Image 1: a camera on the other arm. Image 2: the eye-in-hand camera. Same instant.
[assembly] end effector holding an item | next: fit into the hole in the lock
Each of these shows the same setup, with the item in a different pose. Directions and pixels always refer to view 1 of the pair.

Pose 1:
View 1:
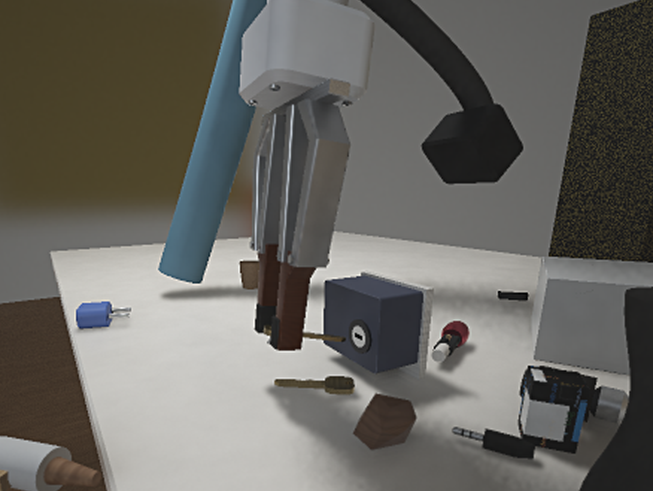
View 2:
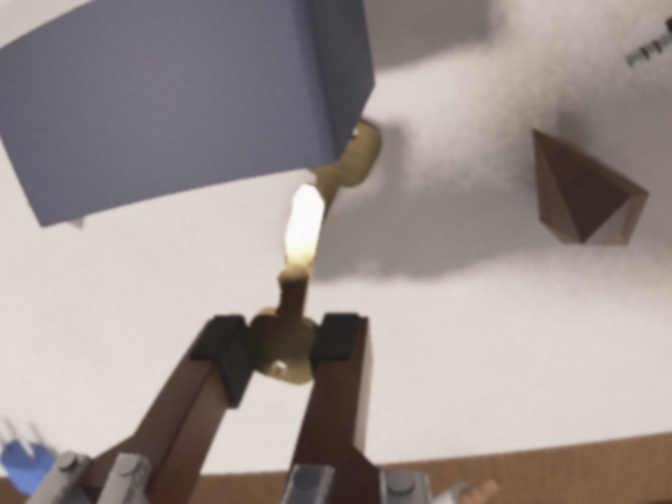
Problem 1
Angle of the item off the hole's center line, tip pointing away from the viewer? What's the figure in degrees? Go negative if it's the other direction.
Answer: -16.3
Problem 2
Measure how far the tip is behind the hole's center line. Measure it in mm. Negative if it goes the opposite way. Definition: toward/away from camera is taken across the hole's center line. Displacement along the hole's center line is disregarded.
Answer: -3.1
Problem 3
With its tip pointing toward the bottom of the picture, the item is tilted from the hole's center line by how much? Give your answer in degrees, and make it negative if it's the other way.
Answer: +17.6
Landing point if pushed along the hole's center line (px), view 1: [361, 336]
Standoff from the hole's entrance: 12.5 mm

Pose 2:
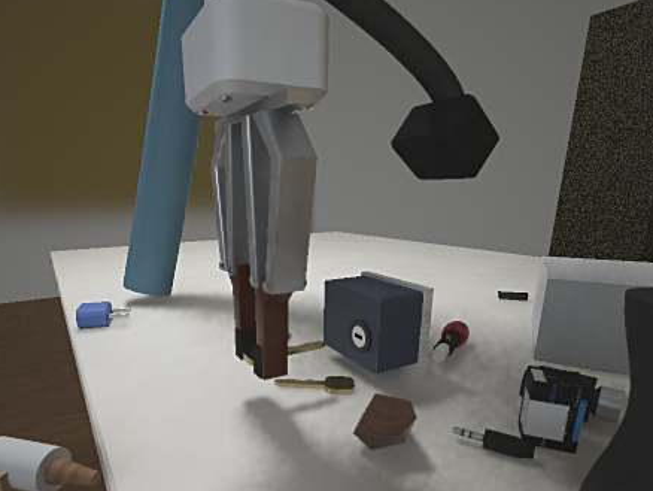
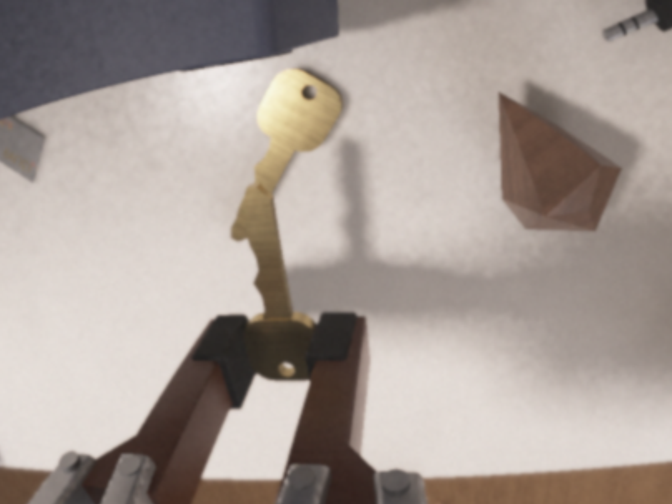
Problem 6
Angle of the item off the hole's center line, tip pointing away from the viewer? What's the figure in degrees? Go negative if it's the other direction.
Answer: 0.0
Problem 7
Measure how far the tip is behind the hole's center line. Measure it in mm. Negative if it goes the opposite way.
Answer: 0.0
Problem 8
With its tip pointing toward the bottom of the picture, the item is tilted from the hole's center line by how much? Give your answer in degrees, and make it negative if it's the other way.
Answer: 0.0
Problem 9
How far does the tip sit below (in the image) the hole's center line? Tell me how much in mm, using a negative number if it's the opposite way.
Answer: 0.0
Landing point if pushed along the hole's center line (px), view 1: [358, 336]
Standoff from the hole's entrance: 26.0 mm

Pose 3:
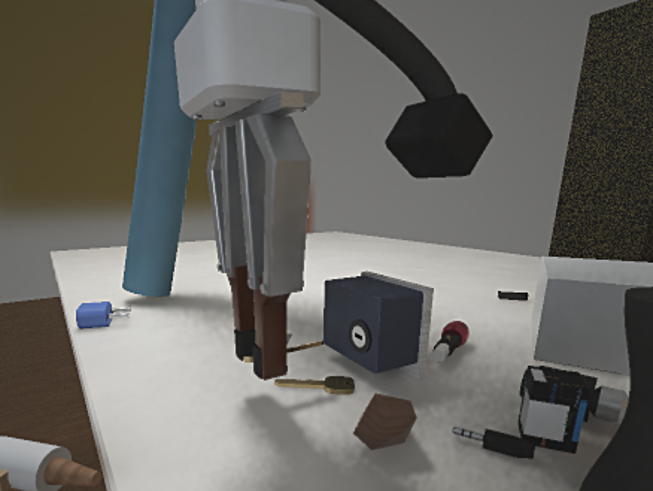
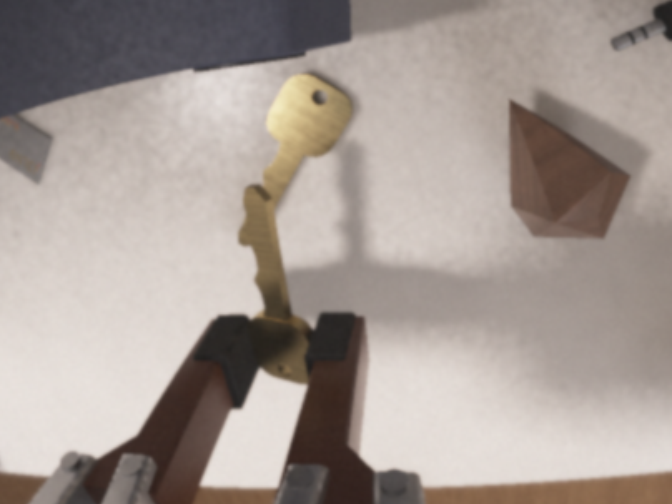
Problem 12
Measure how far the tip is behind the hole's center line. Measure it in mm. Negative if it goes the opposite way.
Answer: +2.1
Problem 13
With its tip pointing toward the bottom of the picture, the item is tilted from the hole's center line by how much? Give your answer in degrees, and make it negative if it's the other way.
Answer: -1.4
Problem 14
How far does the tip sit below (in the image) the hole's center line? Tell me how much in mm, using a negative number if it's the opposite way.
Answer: -0.9
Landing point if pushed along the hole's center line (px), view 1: [356, 335]
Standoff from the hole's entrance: 25.2 mm

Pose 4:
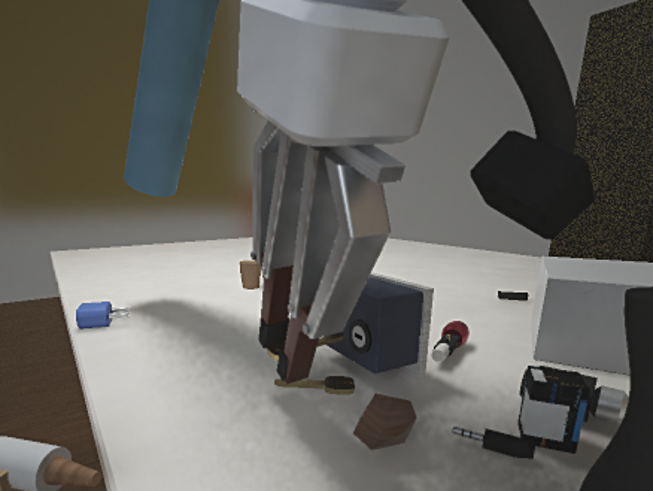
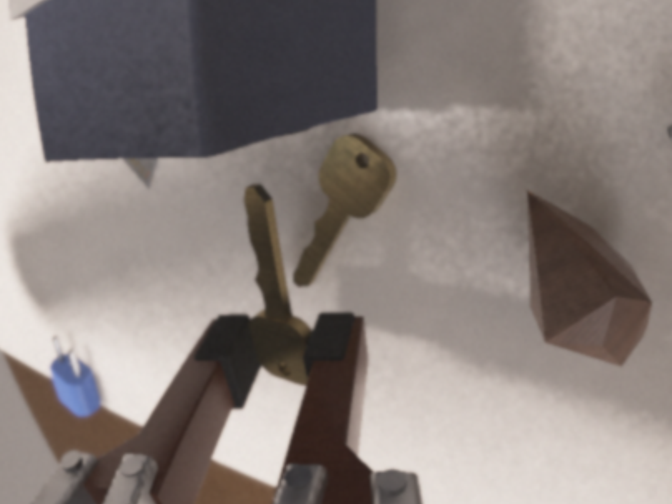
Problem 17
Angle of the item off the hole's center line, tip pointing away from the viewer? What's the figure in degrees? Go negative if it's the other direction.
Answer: -2.3
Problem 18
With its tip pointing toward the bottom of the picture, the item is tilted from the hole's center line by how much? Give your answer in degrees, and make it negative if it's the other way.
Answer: -3.2
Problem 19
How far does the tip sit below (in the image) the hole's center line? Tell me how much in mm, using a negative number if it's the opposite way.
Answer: -2.7
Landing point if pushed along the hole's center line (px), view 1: [357, 332]
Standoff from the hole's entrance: 10.8 mm

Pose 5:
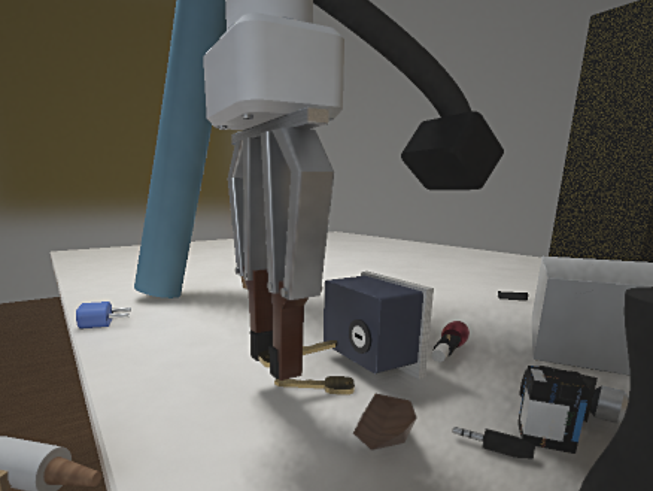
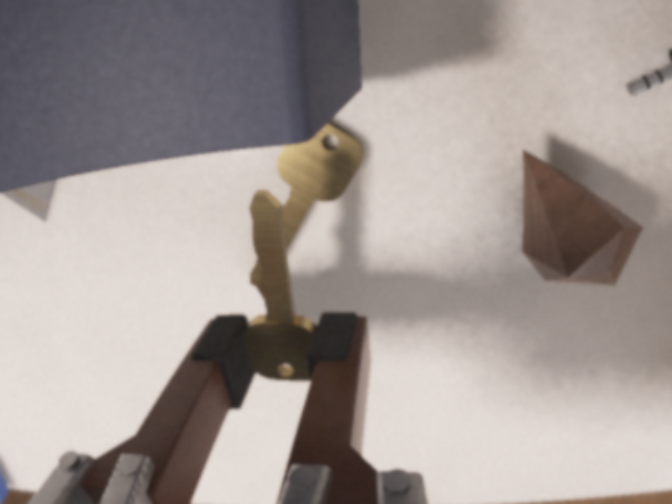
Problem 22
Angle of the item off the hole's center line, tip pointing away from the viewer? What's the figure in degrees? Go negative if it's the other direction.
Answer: -5.1
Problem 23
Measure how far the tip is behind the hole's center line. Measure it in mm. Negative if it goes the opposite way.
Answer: +3.2
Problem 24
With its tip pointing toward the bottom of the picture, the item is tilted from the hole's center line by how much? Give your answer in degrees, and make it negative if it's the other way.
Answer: -2.3
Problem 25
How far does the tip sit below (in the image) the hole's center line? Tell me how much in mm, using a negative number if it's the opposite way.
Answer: +0.8
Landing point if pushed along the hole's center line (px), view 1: [356, 338]
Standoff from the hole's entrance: 14.8 mm

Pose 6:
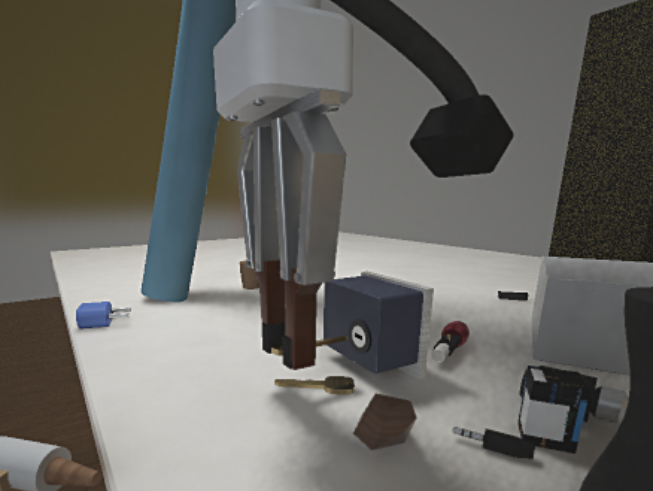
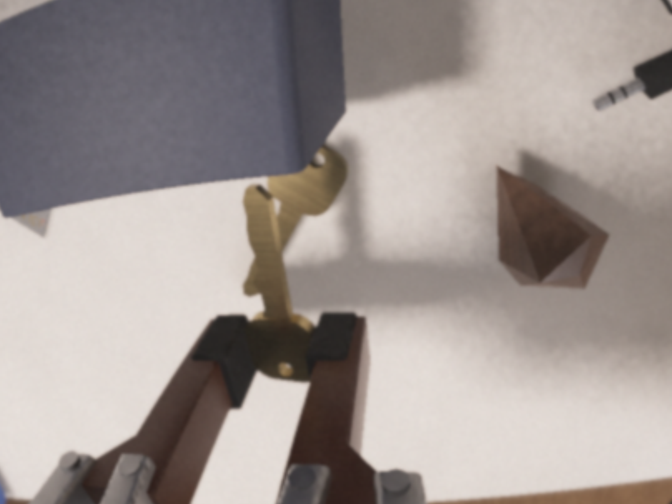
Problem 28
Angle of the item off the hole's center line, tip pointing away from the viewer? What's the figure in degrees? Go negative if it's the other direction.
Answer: 0.0
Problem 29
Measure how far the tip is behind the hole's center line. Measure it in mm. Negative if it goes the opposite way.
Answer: +0.8
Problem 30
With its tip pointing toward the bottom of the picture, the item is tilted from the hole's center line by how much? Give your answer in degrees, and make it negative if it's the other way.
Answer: 0.0
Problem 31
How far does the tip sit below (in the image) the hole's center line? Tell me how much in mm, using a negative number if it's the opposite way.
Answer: -0.9
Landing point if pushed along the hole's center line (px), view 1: [357, 335]
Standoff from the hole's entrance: 8.2 mm
